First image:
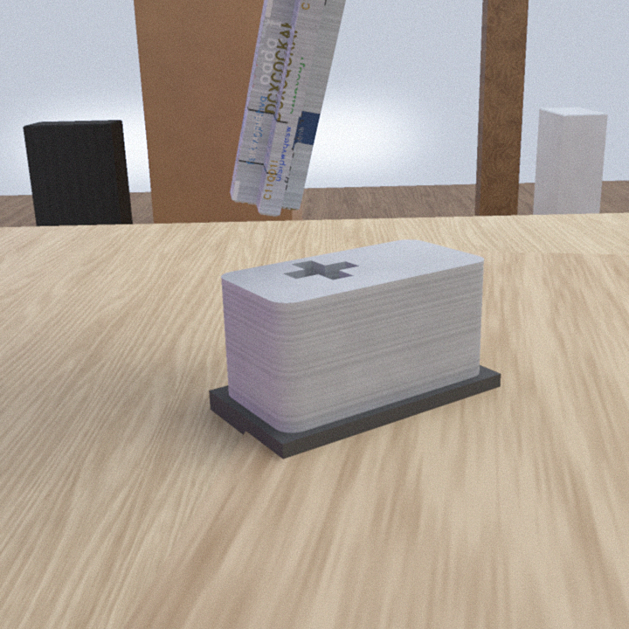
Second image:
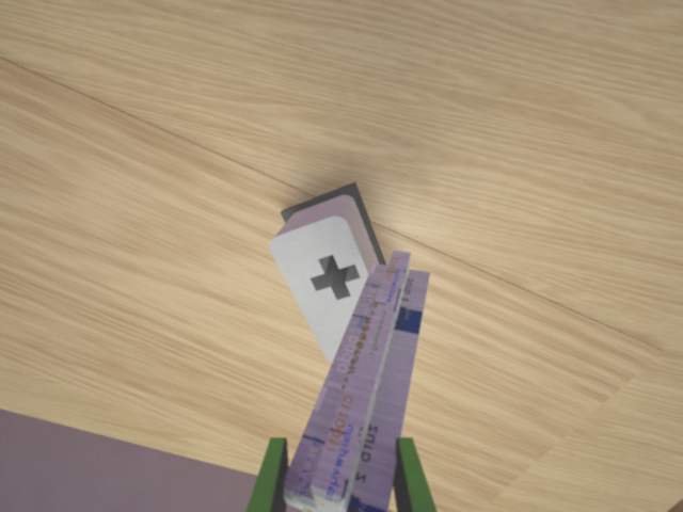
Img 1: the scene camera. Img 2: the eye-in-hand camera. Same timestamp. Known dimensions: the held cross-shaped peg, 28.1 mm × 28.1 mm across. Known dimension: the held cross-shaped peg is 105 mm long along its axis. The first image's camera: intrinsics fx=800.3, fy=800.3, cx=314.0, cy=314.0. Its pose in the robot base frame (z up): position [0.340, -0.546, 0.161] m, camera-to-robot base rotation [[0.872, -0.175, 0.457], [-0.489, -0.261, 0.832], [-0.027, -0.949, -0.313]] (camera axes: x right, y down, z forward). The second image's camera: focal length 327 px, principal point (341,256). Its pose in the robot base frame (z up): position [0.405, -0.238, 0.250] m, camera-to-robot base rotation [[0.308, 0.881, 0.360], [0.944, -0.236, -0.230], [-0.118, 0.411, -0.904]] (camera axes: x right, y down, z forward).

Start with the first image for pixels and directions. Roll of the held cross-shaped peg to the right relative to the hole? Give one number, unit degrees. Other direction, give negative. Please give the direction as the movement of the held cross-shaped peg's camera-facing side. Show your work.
Across its leading end, its midline runs from (233,199) to (294,207)
Matched to the hole, that would run from (236,203) to (290,202)
So it's rolled about 22° to the left
=> -22

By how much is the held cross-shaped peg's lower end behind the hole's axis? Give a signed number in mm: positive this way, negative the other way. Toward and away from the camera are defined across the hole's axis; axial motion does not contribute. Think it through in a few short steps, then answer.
The first image: leading end at (264,203), hole at (321,269)
The second image: leading end at (401,272), hole at (334,278)
Let g be the gap along the axis, d the offset away from the first image's camera, and s the offset to the right in the first image
s ≈ -21.7 mm
In the first image it looks 27.9 mm out along the axis: 0.97 g + 0.26 d + 0.01 s = 27.9
In the second image it looks 31.2 mm across the axis (right is positive): 1.0 d + 0.09 s = 31.2
Solving: g = 20.1 mm, d = 33.2 mm
=> 33.2

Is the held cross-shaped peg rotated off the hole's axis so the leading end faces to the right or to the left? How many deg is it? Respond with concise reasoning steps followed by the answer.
Leading end at (264,203)
50 mm back along its center line: (288,82)
If it were straight, that would be at (258,76)
The difference has a component of 30.2 px to the right
At about 2.58 px/mm, that's 30.2 / 2.58 = 11.7 mm
Its rear end leans asin(11.7 / 50) = 14° that way, so its leading end points to the left
=> 14° left

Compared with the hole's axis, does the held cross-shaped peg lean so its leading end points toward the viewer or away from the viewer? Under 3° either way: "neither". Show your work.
If it were straight, the held cross-shaped peg would be seen about 80° from end-on
It's seen about 70° from end-on
Its rear end leans 80 - 70 = 10° toward the viewer, so its leading end points away from the viewer
=> away
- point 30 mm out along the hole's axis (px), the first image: (319,191)
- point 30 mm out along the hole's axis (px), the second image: (326,306)
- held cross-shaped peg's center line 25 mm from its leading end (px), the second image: (391,307)
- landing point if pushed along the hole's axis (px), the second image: (399,256)
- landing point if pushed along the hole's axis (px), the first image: (266,250)

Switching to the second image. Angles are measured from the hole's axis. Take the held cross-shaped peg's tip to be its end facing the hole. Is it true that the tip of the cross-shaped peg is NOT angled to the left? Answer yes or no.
yes

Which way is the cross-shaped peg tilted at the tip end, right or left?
Right
